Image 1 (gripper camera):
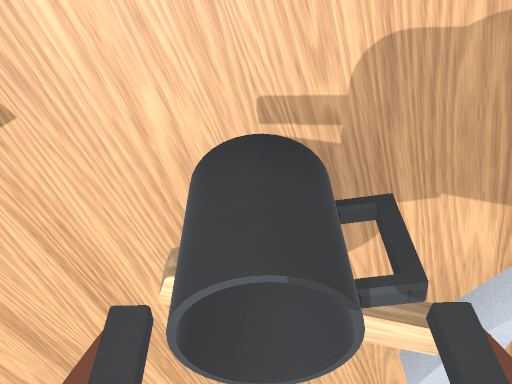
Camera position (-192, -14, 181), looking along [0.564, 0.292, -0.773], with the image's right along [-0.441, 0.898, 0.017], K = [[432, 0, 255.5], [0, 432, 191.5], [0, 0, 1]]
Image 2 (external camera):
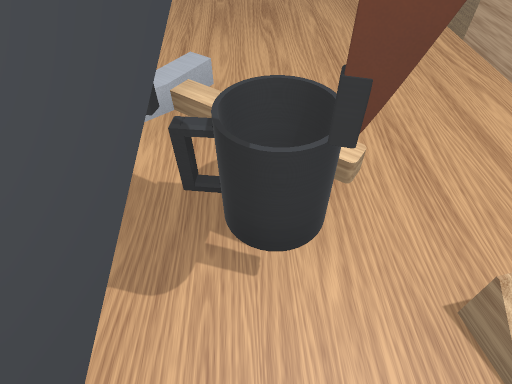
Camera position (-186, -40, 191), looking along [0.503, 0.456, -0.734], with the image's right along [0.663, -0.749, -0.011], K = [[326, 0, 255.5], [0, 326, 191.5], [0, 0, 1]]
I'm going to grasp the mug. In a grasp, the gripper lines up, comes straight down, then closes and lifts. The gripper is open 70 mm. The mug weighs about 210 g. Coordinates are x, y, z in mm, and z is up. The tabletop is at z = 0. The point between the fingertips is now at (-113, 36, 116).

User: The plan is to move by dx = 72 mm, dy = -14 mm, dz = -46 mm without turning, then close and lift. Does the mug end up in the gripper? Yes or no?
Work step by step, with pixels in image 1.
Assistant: Open fingertips: (86, 303) and (252, 302)
Their height above the table: 70 mm
Way in: clear.
The fingers overlap it by 19 mm from their tips.
Width at the pads: 3 mm
Once gripped, the pads press on it head-on.
Weight: about 210 g
Center of mass: (274, 242), 43 mm horizontally from the middle of where it's gripped
The pads can hold that.
Answer: Yes

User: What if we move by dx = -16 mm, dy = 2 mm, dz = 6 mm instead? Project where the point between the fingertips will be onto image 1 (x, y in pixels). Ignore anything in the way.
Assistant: (334, 296)

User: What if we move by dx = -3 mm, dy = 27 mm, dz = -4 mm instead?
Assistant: (380, 317)

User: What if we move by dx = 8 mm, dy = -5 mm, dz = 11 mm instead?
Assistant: (260, 362)

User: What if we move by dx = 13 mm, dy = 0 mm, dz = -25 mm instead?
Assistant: (264, 266)

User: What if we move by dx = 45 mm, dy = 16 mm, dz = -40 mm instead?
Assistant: (263, 297)
